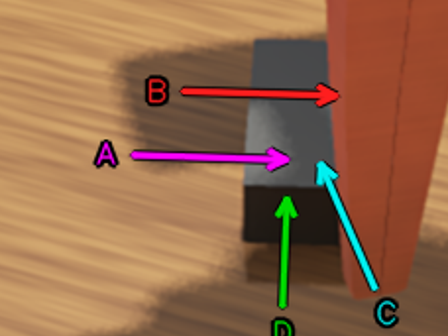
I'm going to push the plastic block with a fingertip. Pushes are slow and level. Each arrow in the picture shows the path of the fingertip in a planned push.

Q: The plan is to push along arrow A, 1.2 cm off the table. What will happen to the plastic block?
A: It slides, and turns counterclockwise by about 25° (seen from above).
